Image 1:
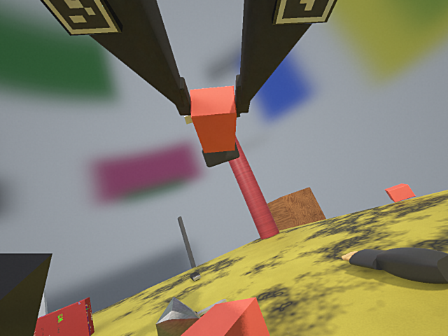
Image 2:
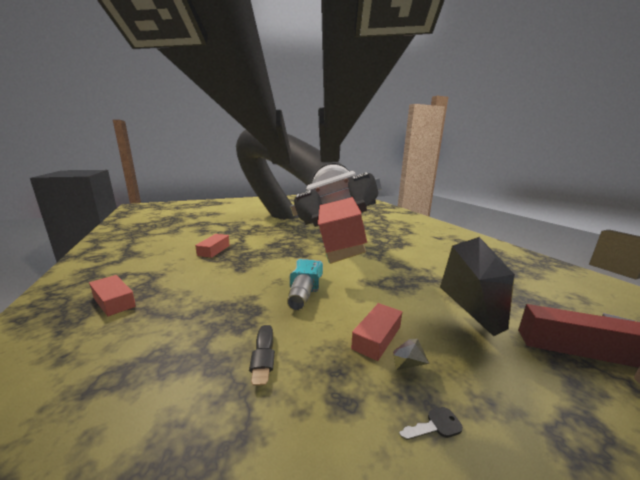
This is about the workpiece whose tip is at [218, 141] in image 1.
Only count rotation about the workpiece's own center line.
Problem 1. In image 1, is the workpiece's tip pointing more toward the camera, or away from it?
away

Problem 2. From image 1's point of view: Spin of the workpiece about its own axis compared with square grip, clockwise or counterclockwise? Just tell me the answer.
counterclockwise
